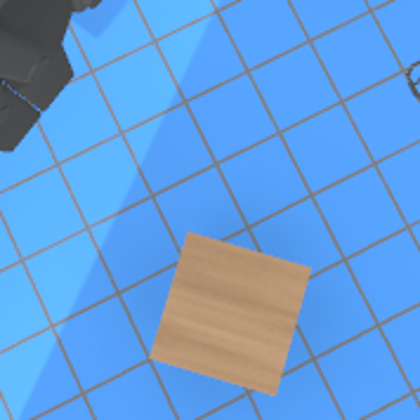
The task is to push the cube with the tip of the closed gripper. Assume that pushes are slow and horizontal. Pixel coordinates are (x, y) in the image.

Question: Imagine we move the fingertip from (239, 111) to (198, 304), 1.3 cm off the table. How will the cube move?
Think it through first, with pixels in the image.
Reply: In the image, it goes mostly down.
The center of mass is at (232, 310).
The push's line passes left of the center of mass.
Pushing down, left of the center of mass, turns it counterclockwise.
Answer: It slides, and turns counterclockwise by about 30° (seen from above).
